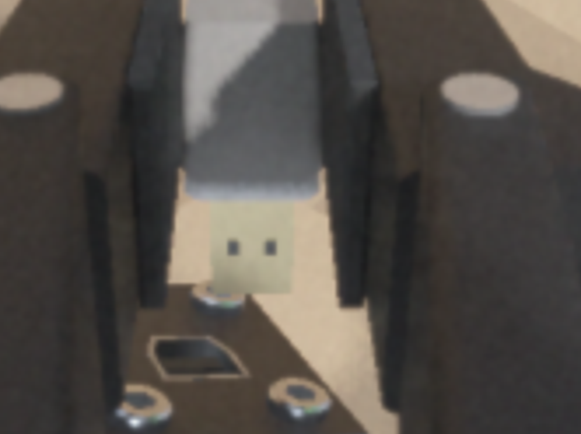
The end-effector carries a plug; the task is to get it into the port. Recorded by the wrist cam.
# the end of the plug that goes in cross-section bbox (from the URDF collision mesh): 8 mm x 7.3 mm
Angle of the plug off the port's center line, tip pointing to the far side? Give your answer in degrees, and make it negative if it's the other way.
12
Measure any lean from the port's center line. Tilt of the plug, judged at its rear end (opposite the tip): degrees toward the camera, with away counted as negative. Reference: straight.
12°
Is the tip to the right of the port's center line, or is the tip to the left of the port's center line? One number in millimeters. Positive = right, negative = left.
4.2
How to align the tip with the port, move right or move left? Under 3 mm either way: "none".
Left
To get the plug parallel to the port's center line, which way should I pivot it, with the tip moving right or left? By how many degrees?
10 degrees left
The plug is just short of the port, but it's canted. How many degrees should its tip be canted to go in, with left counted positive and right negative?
+10°
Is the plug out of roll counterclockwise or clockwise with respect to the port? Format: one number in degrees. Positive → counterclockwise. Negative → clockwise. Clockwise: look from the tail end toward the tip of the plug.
-22
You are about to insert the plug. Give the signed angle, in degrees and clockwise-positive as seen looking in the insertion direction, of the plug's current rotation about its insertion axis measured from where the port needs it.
+22°
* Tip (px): [251, 273]
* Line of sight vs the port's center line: 61 degrees
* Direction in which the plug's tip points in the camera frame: [0.00, 0.93, 0.36]
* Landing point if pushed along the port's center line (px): [233, 363]
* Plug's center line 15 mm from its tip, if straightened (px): [280, 136]
